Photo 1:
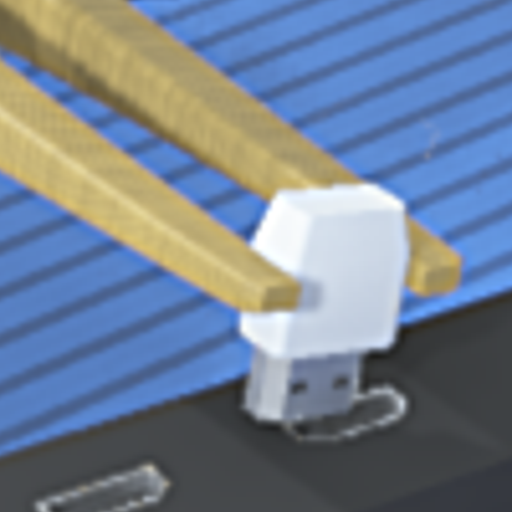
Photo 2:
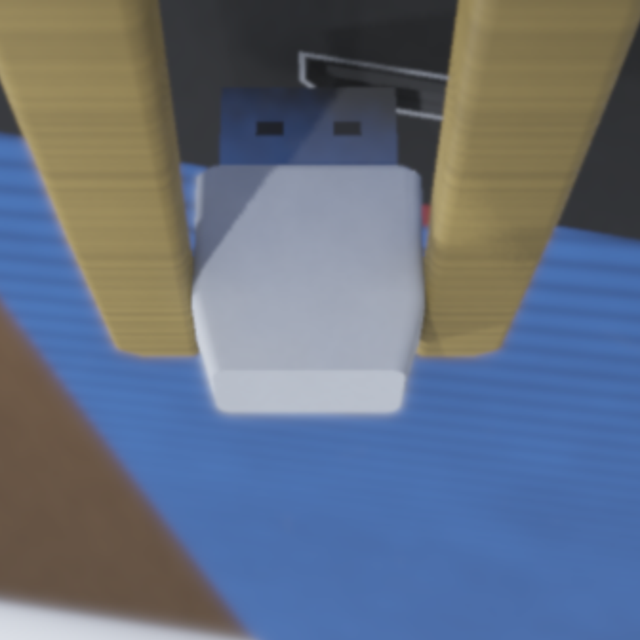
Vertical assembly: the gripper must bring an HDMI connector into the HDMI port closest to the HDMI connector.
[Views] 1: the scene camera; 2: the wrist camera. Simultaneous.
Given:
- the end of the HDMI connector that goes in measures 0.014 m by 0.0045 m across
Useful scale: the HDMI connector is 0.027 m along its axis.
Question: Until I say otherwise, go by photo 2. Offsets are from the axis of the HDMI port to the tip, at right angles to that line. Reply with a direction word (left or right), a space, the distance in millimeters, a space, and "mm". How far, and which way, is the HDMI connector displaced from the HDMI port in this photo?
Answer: left 6.4 mm
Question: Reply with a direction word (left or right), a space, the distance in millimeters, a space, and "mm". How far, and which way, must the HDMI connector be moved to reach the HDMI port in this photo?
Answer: right 6.4 mm
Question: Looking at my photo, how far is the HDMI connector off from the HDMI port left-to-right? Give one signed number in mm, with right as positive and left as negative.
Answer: -6.4 mm
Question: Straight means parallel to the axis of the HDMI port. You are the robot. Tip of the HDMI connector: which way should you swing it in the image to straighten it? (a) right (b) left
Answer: a
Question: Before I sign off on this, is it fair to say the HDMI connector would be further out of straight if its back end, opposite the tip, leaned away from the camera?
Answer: No
